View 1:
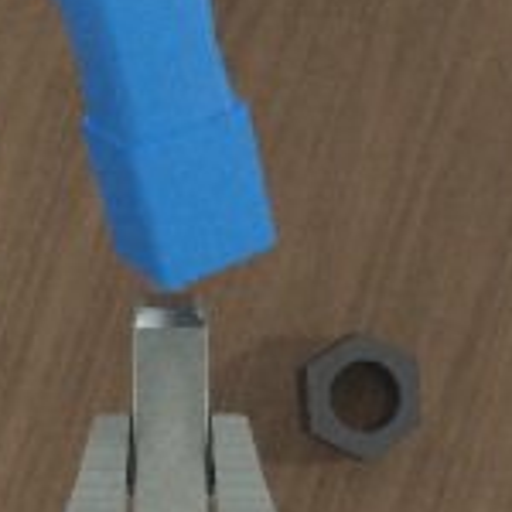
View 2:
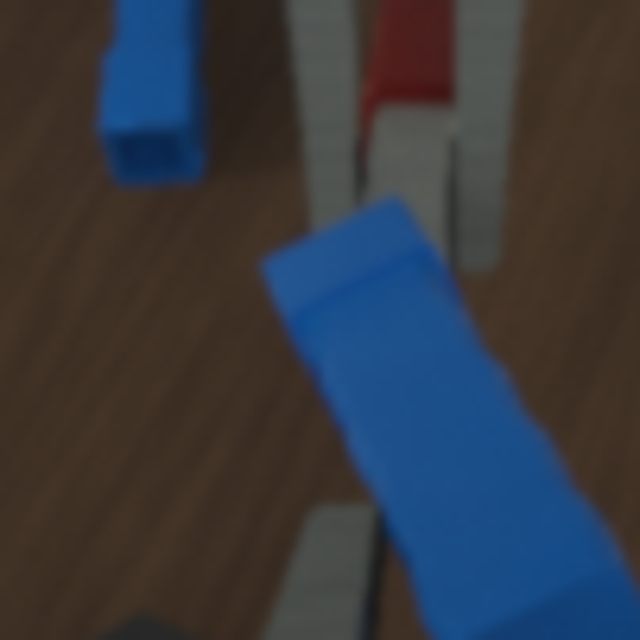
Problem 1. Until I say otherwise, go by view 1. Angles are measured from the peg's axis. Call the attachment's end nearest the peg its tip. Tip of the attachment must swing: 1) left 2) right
1
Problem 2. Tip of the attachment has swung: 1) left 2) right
2
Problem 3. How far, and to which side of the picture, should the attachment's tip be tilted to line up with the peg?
13.0° to the left
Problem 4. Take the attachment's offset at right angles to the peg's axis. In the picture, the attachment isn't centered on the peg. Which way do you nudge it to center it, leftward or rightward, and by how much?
Leftward, 3 mm
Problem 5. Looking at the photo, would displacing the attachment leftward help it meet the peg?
Yes
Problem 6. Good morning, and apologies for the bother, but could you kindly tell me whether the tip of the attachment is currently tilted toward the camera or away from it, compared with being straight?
Away
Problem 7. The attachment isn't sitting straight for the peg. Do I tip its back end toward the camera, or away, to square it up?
Away
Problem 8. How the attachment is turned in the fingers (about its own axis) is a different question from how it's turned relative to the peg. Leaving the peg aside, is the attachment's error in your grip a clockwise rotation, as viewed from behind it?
No
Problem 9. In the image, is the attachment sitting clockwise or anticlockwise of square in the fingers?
anticlockwise
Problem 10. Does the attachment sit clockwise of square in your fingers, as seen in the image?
No
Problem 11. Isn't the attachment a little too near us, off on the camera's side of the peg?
Yes
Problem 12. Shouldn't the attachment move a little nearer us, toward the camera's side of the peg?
No
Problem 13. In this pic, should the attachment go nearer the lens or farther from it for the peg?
Farther
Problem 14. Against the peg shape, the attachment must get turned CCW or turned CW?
CW
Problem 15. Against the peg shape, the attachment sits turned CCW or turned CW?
CCW
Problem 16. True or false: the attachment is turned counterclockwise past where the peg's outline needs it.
True
